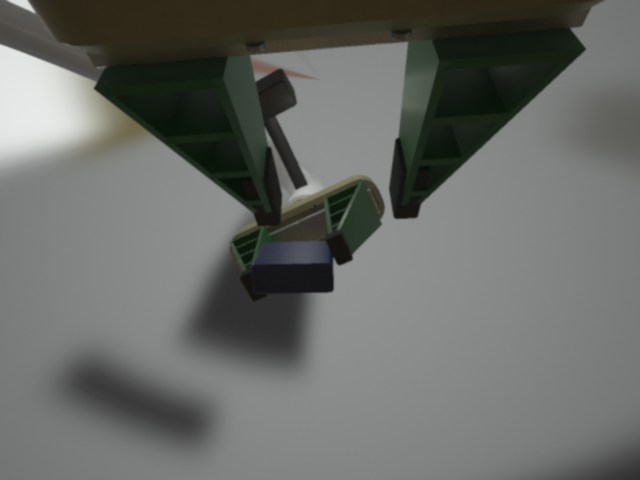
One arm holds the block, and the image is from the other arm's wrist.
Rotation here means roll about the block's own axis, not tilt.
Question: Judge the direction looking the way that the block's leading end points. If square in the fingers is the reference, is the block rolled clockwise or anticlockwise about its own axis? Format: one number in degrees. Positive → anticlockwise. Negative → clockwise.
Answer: 23
